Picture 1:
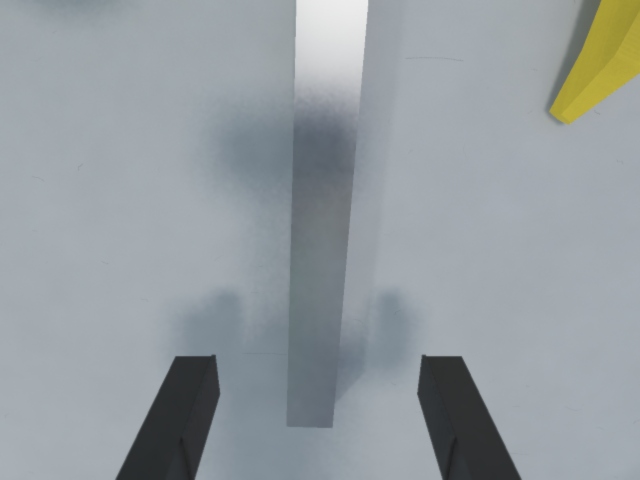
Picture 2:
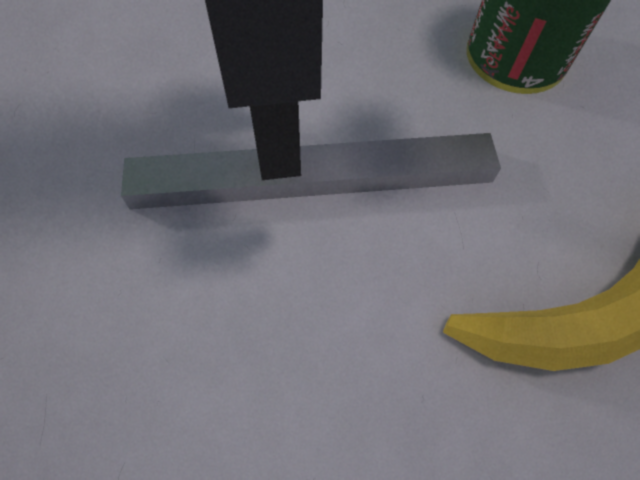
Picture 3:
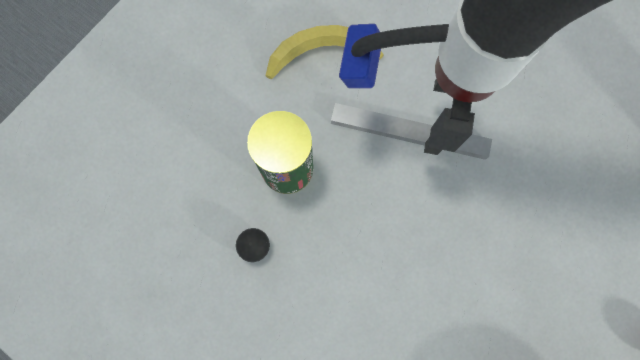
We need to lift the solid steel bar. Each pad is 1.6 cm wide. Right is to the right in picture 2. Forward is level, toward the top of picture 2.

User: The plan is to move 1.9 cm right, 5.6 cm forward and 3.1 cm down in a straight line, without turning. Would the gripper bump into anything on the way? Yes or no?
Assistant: No
